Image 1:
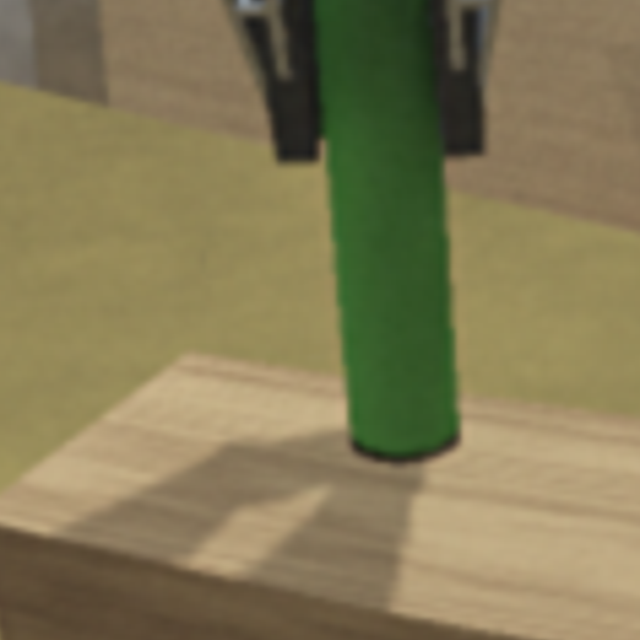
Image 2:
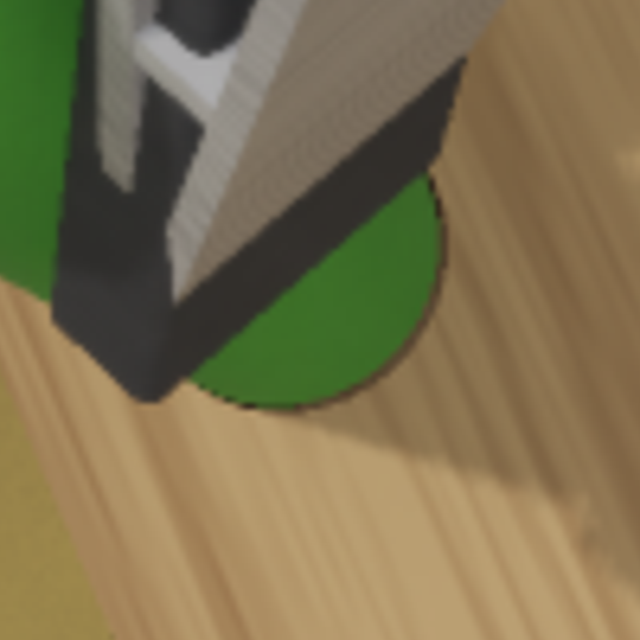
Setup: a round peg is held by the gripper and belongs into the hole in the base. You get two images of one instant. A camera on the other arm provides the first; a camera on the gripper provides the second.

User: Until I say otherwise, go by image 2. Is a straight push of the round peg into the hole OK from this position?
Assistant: Yes. It's lined up and straight, so slide it straight in.
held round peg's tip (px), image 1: (405,436)
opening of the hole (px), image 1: (405,437)
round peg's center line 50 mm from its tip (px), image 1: (384,141)
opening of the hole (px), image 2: (286,252)
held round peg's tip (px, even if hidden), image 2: (286,251)
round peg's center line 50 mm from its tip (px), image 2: (57,79)
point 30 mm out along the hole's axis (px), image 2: (162,159)
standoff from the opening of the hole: 0 mm
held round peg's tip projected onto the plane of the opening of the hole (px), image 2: (286,252)
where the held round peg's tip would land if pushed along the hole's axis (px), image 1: (405,437)
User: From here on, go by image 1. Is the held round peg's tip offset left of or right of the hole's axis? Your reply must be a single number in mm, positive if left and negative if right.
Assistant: 0
